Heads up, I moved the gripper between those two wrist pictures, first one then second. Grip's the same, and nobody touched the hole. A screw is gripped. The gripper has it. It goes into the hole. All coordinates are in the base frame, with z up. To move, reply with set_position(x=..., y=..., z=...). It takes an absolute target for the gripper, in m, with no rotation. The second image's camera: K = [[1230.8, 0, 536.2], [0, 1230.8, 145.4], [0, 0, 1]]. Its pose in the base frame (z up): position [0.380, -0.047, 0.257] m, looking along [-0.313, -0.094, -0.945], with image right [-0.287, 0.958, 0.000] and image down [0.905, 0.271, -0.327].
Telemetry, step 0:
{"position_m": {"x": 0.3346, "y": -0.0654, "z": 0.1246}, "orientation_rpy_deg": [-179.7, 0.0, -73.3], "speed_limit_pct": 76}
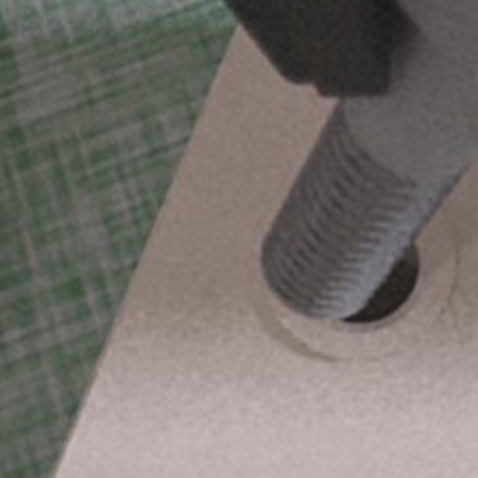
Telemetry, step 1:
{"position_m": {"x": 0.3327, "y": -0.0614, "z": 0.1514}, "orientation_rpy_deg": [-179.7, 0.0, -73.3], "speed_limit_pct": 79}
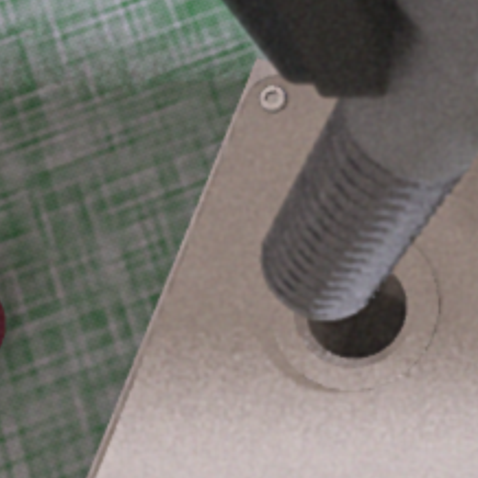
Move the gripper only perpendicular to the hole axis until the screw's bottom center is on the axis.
set_position(x=0.3291, y=-0.0647, z=0.1514)
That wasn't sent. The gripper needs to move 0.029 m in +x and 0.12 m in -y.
set_position(x=0.3617, y=-0.1814, z=0.1514)
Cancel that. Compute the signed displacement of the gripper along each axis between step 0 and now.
{"x": -0.0019, "y": 0.0040, "z": 0.0268}
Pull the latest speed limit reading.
79%
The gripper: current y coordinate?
-0.0614 m
